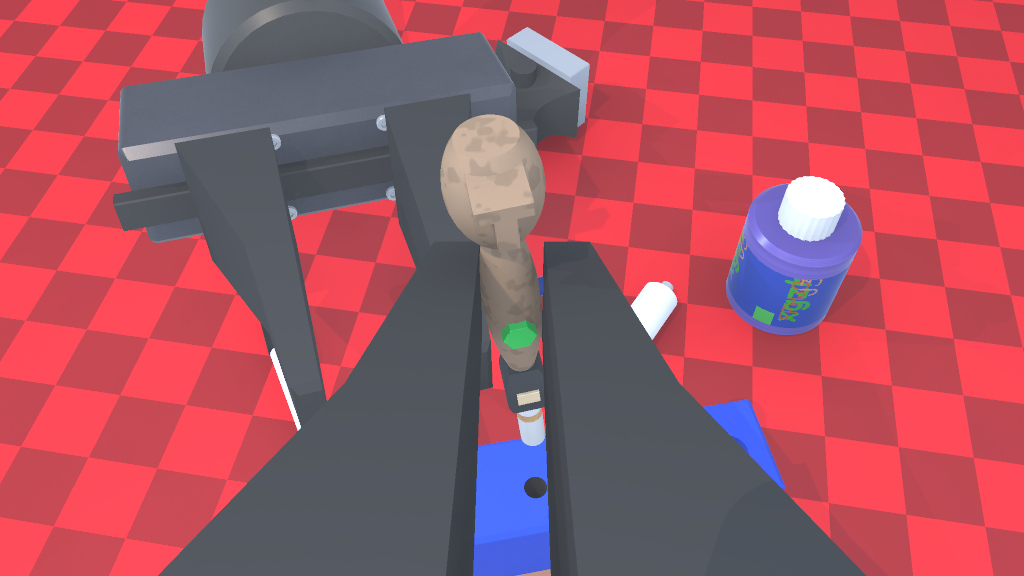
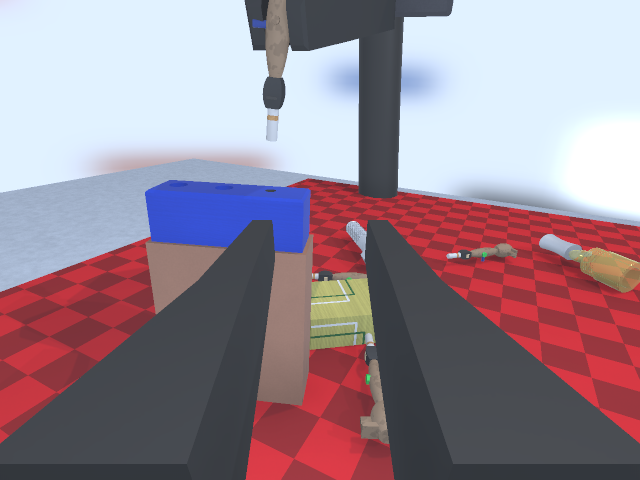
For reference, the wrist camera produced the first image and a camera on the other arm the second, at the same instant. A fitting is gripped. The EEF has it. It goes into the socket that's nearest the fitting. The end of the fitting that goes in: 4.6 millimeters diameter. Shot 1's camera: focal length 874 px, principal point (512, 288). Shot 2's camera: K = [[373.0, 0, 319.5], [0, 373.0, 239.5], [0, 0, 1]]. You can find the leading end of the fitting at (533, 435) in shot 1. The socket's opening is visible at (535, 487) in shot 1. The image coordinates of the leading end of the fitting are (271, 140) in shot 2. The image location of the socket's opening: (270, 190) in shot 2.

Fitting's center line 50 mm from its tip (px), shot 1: (505, 257)
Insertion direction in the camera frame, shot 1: [0.00, 0.61, 0.79]
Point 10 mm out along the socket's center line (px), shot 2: (270, 168)
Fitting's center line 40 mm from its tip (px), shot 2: (277, 32)
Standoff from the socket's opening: 21.9 mm
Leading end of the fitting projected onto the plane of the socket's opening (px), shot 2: (272, 191)
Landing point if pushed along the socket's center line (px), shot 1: (531, 485)

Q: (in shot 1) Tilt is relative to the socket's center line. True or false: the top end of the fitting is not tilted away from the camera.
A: False

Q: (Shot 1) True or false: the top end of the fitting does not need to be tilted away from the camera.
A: True

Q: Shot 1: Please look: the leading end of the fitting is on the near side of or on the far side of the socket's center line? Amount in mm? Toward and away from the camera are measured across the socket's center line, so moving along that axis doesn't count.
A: Far side, 0.4 mm

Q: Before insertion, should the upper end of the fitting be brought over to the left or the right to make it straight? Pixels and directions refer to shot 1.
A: right

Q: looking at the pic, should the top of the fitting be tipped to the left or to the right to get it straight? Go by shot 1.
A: right

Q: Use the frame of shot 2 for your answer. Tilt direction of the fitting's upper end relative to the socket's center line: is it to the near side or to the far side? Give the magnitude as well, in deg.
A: Near side, 5°
